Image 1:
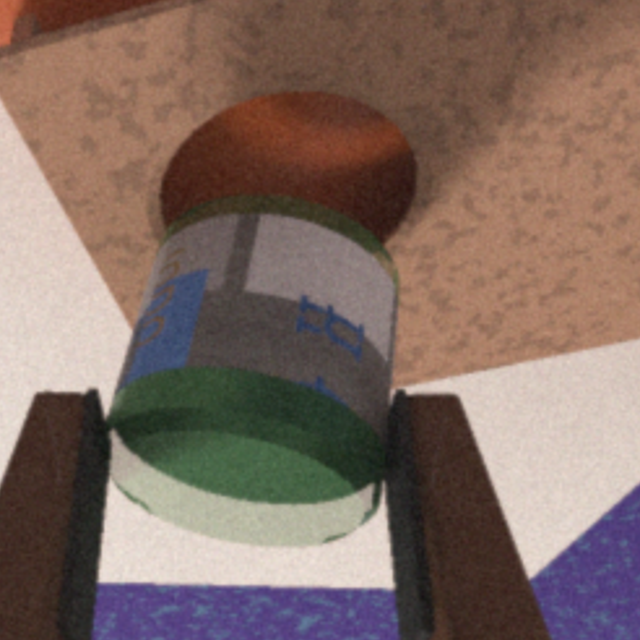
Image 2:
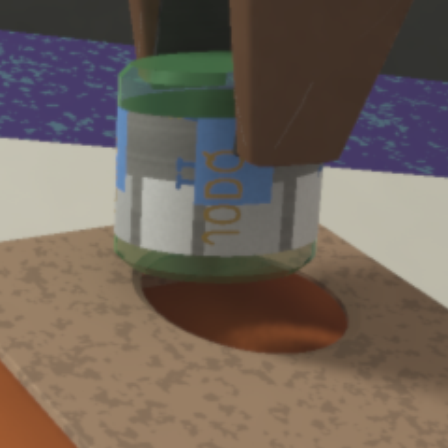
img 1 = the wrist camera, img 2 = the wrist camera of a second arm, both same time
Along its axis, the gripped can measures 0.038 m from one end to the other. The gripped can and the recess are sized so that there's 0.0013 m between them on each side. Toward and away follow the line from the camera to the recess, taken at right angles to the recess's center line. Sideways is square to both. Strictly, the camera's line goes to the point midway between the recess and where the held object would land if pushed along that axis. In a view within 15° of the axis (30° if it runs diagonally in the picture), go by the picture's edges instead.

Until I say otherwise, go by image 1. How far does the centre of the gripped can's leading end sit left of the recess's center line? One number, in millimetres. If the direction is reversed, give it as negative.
3.2
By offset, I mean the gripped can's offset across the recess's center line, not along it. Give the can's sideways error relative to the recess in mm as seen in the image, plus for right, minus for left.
-3.2 mm
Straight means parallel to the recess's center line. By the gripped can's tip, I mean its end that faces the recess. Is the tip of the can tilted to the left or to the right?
The tip is tilted to the right.
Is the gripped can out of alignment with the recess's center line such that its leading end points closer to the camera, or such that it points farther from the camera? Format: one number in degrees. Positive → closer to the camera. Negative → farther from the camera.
2
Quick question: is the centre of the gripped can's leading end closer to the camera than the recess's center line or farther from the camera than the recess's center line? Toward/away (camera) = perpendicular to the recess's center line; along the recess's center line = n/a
farther
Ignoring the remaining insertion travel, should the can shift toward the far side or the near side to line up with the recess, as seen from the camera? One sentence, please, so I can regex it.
It should shift toward the near side.
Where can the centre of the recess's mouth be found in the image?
(289, 204)
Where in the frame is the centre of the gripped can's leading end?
(278, 270)
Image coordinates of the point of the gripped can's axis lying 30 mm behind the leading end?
(245, 440)
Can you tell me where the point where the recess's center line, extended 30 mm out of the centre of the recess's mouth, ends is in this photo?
(315, 359)
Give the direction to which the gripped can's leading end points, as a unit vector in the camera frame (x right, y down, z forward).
[0.18, -0.79, 0.58]
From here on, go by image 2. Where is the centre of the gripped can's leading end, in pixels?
(211, 258)
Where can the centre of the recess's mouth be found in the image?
(244, 293)
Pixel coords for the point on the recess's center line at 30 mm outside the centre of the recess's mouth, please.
(283, 154)
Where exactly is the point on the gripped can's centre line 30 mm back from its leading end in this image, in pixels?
(220, 104)
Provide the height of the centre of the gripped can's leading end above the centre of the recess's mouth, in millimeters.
6.8 mm
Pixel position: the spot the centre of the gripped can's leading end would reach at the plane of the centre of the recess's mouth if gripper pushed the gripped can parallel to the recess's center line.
(204, 288)
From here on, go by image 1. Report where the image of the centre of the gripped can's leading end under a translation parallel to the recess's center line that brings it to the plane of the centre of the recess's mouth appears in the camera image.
(274, 239)
